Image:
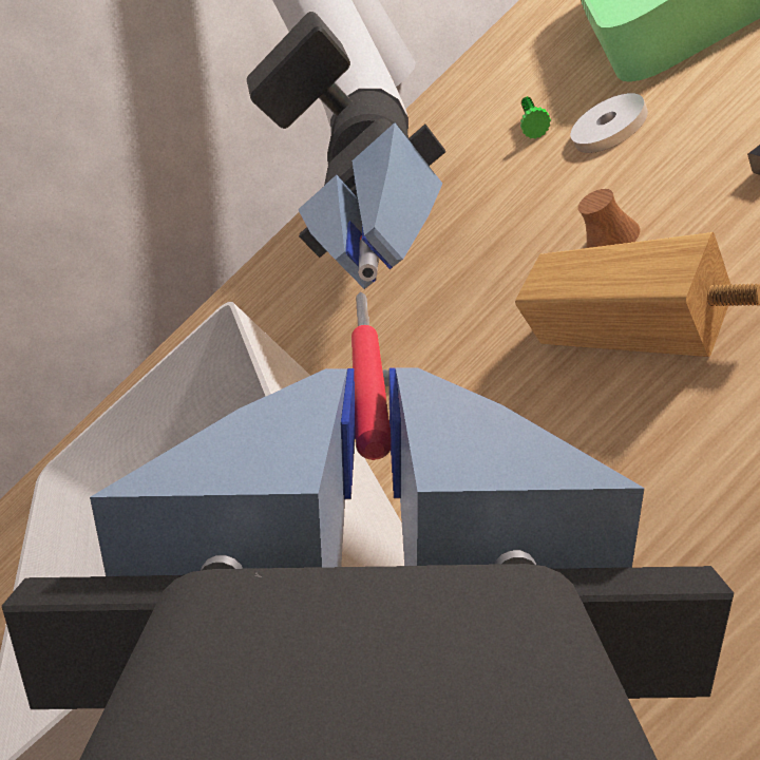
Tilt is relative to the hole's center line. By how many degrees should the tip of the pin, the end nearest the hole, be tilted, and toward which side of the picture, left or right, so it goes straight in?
2° to the right
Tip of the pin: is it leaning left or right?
Left.
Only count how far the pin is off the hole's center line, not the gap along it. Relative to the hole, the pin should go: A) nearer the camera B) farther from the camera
A
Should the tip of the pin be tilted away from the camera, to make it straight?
No
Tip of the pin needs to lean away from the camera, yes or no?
No
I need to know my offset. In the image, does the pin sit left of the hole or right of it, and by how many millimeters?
Left of it, 2.6 mm
